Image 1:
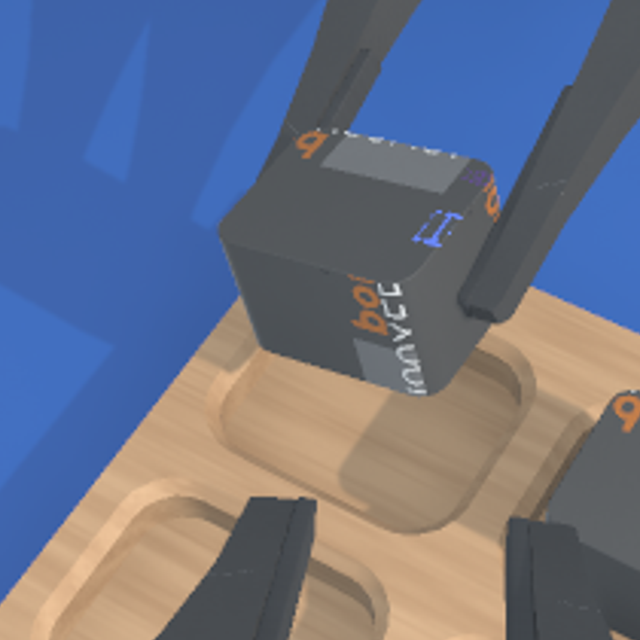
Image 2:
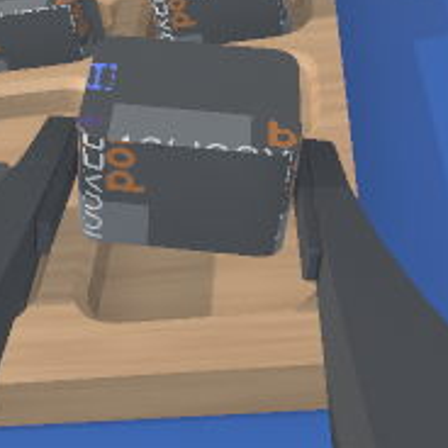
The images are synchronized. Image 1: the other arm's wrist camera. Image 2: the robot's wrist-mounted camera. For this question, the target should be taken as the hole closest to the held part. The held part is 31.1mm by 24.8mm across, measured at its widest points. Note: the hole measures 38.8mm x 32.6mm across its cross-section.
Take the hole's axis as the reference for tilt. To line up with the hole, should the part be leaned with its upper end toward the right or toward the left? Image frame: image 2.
Its upper end should be leaned toward the left.
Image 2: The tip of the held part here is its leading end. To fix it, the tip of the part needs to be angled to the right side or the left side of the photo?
It needs to be angled to the right side.
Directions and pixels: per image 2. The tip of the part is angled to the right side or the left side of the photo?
It is angled to the left side.
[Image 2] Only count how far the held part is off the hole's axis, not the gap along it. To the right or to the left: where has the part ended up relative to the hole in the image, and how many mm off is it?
To the left, 1 mm
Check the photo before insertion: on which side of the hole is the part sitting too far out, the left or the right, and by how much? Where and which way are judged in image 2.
The left, 1 mm
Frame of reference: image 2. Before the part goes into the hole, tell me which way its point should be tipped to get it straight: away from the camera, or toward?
Toward
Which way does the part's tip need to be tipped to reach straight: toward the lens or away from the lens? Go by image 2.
Toward the lens, by 8°.
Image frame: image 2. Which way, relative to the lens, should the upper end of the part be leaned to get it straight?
Away from the lens
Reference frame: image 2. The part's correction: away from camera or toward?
Away from the camera.
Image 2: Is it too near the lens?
Yes
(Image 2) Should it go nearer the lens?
No
